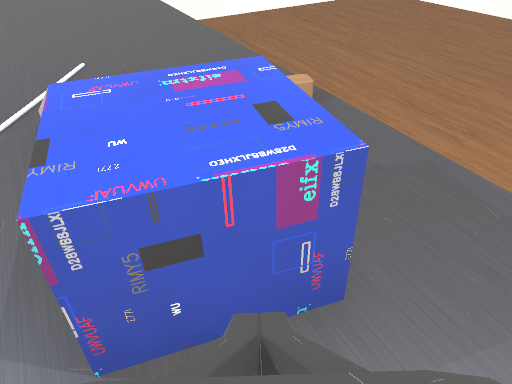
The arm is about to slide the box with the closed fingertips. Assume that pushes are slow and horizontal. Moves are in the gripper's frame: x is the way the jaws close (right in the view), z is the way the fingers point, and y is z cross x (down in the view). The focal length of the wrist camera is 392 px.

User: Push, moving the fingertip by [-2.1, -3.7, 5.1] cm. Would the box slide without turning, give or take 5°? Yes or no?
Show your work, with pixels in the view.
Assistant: The push goes from [260, 338] to [211, 219].
In the view, it goes mostly up.
The center of mass is at [193, 189]. Projected to the push's height, it's at [190, 170].
The push's line passes through the center of mass.
Pushing up, through the center of mass, slides it with almost no turn.
Answer: Yes

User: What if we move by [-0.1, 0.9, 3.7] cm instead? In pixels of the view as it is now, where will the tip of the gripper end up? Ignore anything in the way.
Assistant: [257, 327]

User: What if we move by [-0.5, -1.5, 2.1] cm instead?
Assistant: [246, 279]
